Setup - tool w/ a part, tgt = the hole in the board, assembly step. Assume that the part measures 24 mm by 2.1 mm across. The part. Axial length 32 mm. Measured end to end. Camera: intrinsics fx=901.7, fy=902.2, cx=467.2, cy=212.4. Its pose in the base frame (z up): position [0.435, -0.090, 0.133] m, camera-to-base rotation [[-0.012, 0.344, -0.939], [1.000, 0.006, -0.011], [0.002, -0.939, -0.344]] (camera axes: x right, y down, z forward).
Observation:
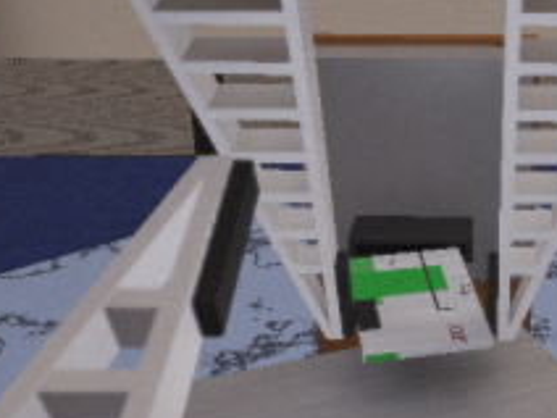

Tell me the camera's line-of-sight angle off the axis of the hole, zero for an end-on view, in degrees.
23

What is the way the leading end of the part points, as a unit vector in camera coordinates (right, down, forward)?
[-0.22, -0.49, 0.84]

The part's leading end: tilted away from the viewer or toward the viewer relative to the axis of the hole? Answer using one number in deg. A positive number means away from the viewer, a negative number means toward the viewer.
-7

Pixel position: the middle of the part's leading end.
[402, 257]

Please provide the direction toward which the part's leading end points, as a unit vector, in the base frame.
[-0.96, -0.23, 0.17]

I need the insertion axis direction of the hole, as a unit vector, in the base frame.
[-1.00, 0.00, 0.00]

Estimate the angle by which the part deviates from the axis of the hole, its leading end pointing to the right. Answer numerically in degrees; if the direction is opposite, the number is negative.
-15

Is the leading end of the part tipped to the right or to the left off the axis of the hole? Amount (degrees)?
15° left

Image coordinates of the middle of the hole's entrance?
[410, 250]

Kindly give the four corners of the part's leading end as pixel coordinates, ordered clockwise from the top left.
[345, 259], [457, 247], [457, 255], [345, 267]

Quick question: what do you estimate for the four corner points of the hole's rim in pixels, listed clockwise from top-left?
[355, 244], [465, 244], [465, 256], [355, 255]

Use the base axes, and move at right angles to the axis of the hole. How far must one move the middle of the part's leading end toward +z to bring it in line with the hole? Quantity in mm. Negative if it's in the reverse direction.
-3.1

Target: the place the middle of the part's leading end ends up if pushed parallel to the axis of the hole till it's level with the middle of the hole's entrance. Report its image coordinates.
[406, 237]

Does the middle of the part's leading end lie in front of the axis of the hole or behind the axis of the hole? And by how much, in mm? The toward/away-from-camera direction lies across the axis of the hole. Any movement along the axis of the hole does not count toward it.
2.8 mm in front

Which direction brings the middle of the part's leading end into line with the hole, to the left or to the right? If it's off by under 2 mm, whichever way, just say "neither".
neither

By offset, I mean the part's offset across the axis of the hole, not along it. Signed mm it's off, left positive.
1.4 mm
